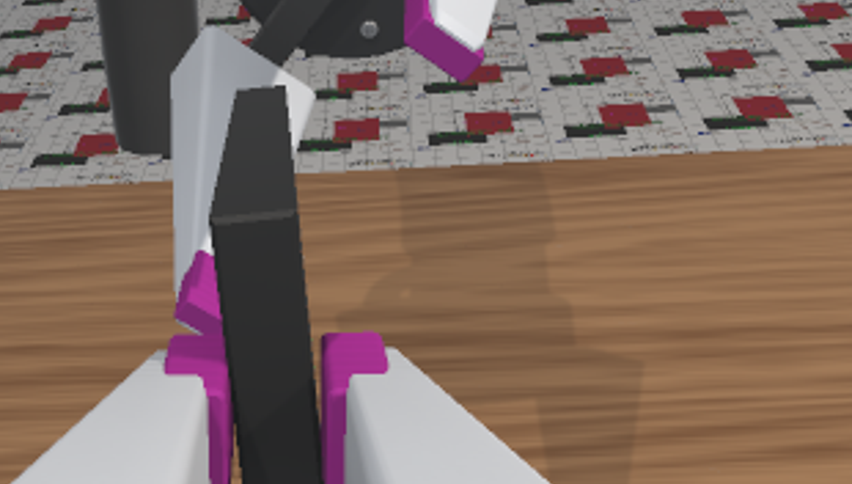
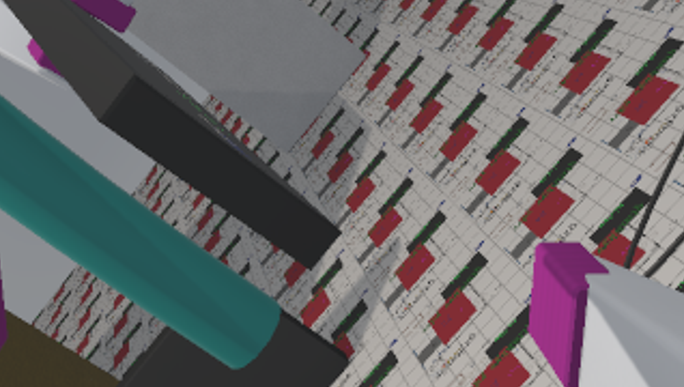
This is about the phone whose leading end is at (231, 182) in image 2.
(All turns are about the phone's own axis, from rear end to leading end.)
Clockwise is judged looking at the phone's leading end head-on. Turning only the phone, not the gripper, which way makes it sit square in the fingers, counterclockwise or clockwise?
Counterclockwise

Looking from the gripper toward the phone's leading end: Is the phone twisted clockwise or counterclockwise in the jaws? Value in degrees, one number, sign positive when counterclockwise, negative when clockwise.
5
